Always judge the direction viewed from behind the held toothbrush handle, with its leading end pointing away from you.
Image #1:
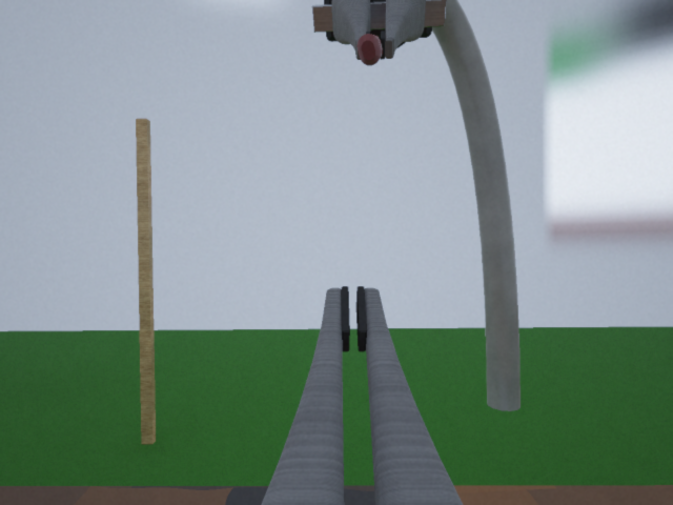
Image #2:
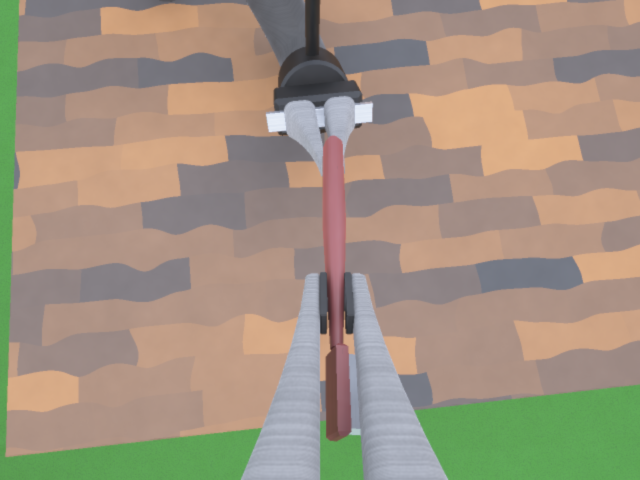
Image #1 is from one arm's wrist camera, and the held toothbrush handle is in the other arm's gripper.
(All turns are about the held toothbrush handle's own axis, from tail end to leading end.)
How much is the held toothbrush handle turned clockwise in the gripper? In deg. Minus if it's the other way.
16.5
